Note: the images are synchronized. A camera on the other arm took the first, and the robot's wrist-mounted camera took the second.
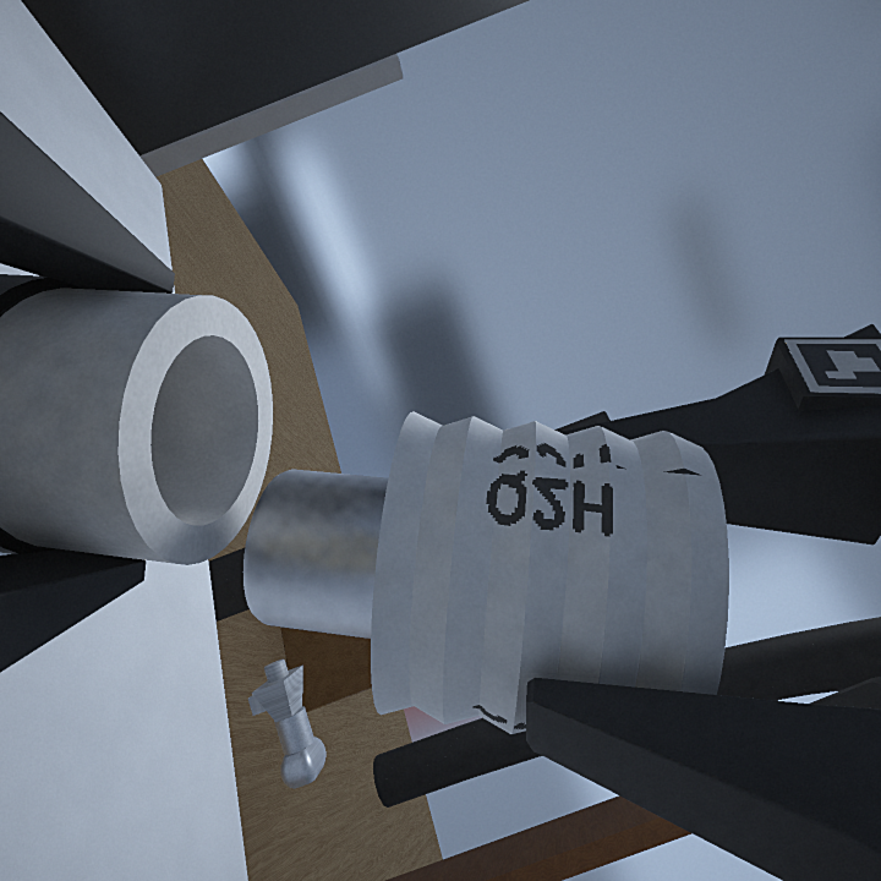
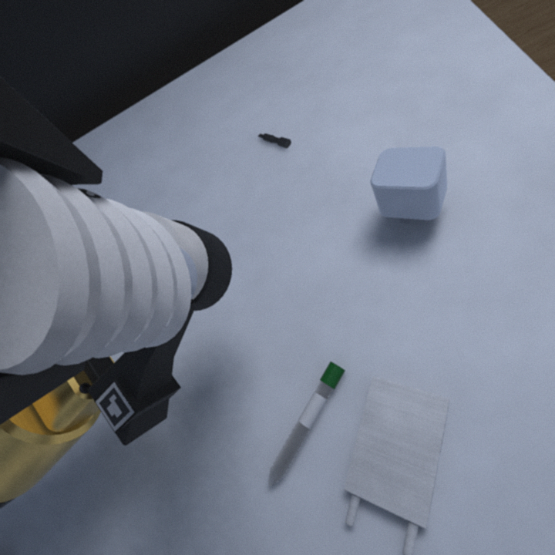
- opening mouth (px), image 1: (213,431)
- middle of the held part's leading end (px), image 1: (278,544)
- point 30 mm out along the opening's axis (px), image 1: (412,448)
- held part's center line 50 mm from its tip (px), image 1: (598,579)
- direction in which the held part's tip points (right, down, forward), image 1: [-0.99, -0.08, 0.13]
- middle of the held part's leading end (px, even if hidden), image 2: (166,279)
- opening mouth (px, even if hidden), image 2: (137,261)
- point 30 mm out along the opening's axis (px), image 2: (74,251)
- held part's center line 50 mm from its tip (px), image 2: (37,265)
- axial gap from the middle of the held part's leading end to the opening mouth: 8.0 mm
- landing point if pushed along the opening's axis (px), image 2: (178,280)
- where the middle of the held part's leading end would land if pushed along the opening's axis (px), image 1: (231,539)

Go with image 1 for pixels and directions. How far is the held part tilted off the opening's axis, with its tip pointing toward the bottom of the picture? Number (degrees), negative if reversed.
0

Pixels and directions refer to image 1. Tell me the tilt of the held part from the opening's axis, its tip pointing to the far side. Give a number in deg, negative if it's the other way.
-1

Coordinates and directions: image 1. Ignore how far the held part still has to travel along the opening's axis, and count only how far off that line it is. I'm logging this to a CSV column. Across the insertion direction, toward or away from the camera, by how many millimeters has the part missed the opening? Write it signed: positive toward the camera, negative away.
-10.2

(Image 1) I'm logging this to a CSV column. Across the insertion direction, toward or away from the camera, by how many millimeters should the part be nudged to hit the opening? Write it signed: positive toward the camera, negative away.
10.2
